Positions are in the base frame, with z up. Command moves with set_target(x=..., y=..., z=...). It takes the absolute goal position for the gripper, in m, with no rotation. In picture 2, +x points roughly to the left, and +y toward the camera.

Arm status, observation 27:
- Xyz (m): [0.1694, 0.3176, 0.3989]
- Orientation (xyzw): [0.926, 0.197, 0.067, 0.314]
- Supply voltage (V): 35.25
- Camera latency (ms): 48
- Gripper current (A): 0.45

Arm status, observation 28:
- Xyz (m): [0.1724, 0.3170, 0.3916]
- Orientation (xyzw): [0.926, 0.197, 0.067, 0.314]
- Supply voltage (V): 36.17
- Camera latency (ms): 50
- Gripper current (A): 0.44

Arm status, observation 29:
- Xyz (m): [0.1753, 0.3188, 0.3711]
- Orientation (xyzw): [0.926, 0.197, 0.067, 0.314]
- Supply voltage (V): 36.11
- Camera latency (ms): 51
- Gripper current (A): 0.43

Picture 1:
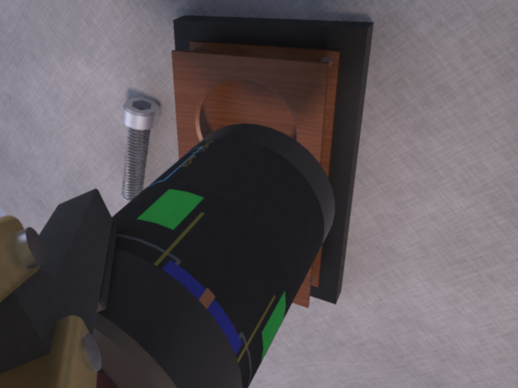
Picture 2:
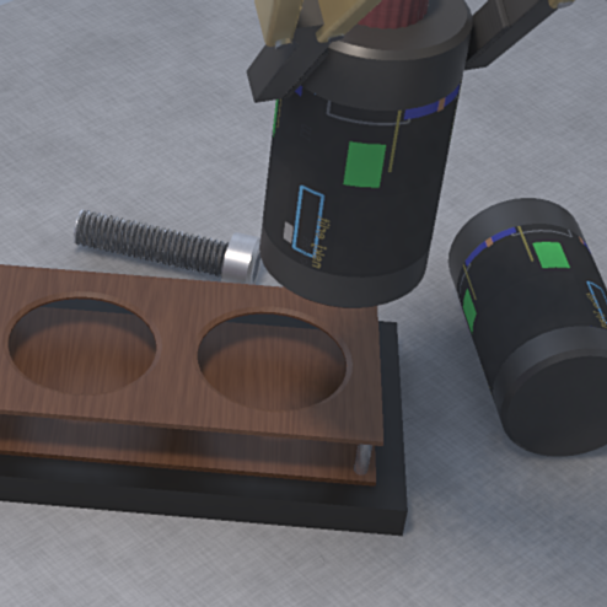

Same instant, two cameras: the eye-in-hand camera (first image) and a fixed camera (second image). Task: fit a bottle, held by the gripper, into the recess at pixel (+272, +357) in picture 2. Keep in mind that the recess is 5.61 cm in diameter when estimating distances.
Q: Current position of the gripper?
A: [0.1753, 0.3188, 0.3711]
